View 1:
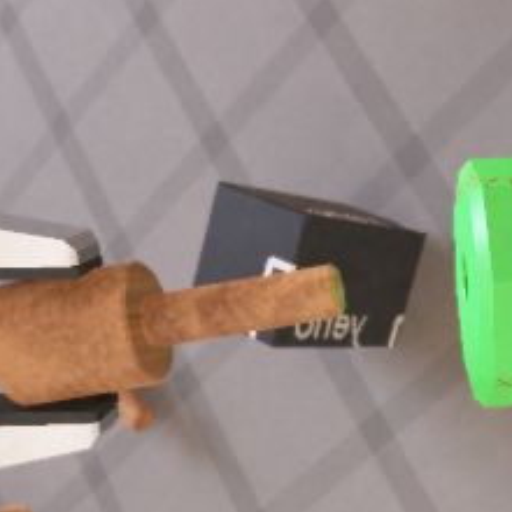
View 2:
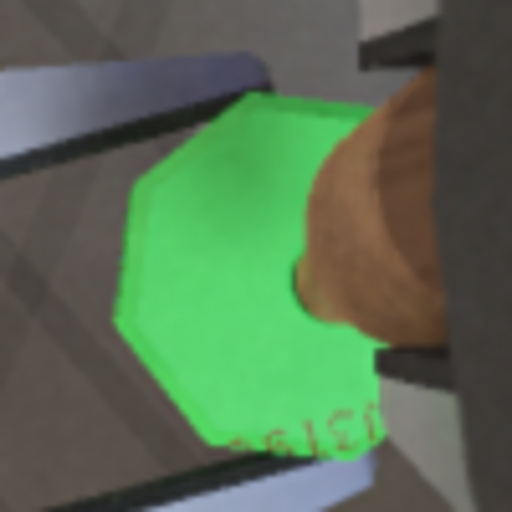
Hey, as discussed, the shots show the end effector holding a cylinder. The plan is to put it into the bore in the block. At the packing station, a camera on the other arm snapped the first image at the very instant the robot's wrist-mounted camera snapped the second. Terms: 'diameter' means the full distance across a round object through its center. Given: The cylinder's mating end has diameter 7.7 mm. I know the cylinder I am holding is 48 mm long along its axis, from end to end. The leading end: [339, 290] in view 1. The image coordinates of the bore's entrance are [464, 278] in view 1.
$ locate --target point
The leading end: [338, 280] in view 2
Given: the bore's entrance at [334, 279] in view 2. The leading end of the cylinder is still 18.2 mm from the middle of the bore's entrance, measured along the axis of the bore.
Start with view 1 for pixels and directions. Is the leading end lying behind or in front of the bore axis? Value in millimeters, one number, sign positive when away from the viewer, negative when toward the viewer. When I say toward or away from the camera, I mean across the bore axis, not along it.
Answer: -1.6
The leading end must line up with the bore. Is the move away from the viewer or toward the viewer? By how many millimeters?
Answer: 1.6 mm away
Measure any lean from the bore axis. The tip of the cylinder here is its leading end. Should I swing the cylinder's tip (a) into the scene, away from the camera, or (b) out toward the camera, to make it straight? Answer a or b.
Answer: a
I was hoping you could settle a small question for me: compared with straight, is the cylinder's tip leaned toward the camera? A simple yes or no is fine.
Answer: Yes
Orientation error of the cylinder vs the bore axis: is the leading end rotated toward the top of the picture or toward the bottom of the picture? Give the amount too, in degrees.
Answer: 5.9° up
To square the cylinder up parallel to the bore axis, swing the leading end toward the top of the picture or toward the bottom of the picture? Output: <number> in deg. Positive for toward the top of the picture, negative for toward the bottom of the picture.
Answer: -5.9
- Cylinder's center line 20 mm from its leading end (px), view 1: [203, 313]
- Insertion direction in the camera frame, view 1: [0.99, -0.07, 0.13]
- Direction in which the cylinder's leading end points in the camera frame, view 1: [0.99, -0.17, -0.02]
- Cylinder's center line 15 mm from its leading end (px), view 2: [381, 256]
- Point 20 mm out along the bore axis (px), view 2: [361, 281]
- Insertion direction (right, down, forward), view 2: [-0.02, -0.01, 1.00]
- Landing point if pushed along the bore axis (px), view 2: [316, 278]
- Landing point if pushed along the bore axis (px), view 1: [465, 281]
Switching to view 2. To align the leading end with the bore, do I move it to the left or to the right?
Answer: Right
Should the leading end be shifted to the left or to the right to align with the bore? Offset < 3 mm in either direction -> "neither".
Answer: neither
